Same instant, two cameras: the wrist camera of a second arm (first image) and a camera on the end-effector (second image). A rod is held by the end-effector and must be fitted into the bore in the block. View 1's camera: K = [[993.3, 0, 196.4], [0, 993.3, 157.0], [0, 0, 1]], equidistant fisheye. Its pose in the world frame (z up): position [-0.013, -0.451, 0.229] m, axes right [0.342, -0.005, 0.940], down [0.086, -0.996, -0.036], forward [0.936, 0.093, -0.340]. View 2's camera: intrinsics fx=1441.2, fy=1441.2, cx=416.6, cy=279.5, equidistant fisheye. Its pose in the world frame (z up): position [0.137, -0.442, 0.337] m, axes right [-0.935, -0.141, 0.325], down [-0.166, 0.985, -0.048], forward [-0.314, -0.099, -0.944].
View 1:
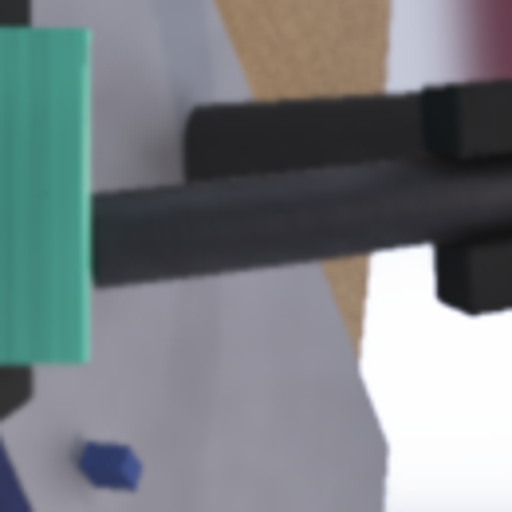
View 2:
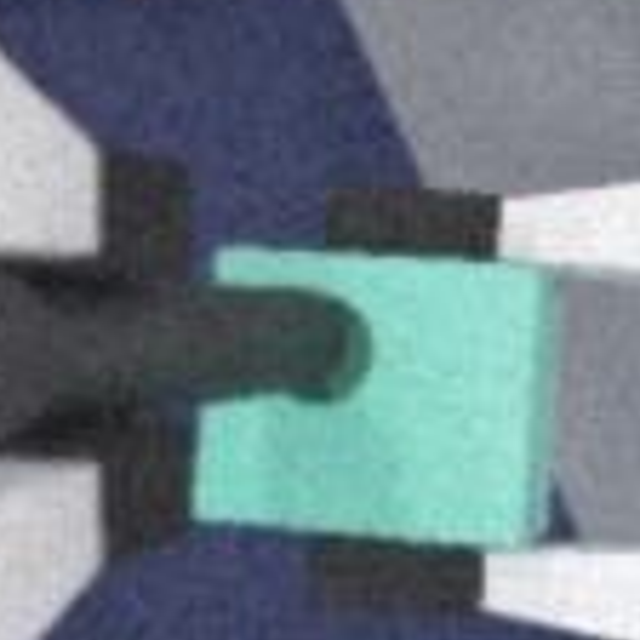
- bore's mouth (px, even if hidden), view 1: x=78, y=233
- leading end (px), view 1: x=90, y=241
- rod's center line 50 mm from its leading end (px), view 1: x=457, y=198
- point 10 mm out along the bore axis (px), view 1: x=160, y=234
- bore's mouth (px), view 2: x=319, y=349
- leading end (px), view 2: x=299, y=338
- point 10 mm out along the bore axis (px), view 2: x=298, y=342
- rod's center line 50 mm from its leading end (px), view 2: x=108, y=349
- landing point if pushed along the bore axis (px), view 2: x=303, y=339
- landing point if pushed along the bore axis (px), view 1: x=77, y=241
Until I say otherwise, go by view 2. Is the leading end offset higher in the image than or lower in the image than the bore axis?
higher
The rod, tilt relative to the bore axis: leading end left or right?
right
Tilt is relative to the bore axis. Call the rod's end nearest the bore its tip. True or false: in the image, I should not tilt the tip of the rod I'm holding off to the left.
False
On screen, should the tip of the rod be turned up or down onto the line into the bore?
down
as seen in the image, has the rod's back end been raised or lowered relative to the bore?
it's been lowered.
